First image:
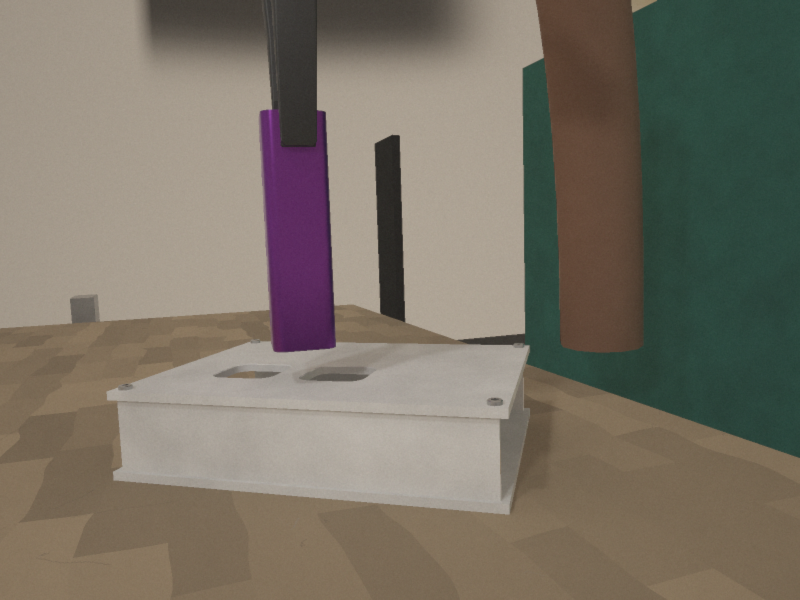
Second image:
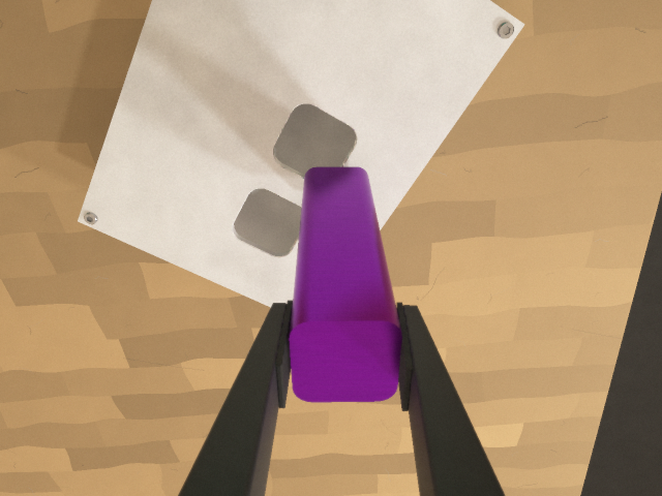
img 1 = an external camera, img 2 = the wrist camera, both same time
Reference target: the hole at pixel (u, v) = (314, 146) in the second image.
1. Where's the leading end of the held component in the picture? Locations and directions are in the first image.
(303,344)
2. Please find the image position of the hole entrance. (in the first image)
(338,373)
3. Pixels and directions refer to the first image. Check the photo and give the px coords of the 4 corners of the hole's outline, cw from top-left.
(294,379), (320,365), (379,367), (359,381)
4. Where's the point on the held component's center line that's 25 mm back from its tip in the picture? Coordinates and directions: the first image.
(300,290)
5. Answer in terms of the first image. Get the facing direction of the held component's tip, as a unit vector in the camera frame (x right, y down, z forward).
[0.03, 0.99, 0.13]
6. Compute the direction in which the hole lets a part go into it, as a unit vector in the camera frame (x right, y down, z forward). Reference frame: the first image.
[0.03, 0.99, 0.10]
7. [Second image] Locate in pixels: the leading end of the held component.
(336,196)
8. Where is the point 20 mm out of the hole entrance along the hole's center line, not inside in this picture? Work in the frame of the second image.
(312,161)
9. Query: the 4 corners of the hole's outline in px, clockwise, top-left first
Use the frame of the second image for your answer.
(299,97), (362,133), (327,190), (267,158)
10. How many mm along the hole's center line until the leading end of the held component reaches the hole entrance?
17 mm
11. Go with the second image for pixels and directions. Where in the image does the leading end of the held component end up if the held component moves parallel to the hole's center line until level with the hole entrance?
(336,182)
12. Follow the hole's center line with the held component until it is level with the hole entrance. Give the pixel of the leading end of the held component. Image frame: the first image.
(304,380)
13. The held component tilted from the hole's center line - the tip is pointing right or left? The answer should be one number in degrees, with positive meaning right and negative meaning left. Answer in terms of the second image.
-1.4
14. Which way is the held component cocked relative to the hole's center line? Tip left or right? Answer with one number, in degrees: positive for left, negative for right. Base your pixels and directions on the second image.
1.4
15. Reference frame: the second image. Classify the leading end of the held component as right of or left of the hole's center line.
Right
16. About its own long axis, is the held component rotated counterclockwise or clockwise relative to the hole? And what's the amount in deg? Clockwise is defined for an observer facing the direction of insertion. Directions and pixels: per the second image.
Counterclockwise, 29.7°
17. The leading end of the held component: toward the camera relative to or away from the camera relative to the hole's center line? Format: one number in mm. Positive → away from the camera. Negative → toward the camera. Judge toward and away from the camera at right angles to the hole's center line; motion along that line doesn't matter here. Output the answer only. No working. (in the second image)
16
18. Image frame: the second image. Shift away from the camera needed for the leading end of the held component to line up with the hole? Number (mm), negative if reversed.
-16
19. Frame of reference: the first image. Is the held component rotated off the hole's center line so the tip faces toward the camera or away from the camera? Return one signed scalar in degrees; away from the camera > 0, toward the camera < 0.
1.4
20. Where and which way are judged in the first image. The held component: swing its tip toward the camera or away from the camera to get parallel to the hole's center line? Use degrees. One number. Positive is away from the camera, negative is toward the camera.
-1.4
